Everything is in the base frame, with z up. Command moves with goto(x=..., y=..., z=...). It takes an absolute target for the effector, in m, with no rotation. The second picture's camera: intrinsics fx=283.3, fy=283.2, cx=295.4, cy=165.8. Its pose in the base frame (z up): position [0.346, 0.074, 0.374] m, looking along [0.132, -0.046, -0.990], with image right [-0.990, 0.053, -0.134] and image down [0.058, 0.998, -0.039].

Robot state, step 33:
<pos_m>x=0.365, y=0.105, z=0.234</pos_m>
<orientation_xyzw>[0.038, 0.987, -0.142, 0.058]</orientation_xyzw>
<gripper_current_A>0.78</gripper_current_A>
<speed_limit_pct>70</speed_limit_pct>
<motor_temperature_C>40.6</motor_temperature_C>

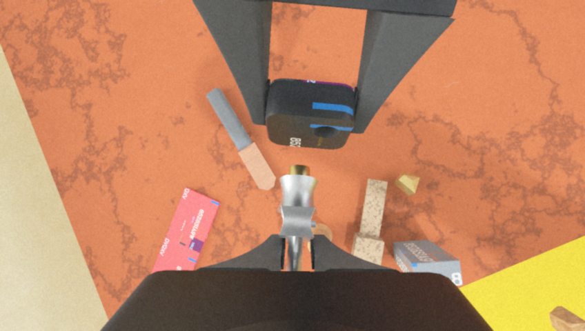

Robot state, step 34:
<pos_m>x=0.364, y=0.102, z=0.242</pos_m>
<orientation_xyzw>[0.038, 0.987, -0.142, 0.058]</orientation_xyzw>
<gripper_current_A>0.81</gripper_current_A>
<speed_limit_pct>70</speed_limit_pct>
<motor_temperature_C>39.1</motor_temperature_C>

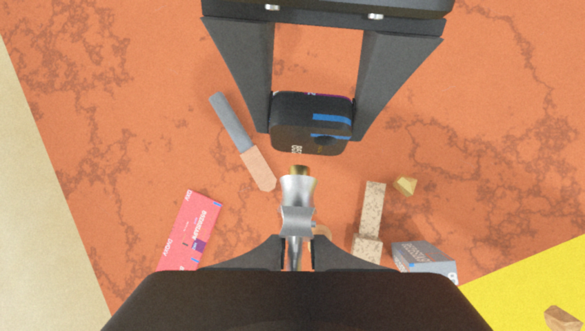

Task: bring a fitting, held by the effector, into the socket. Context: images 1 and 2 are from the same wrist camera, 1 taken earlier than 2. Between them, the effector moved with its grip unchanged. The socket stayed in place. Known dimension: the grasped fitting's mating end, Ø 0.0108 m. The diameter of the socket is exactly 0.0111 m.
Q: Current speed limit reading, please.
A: 70%
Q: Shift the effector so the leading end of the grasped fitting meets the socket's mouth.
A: goto(x=0.350, y=0.091, z=0.253)
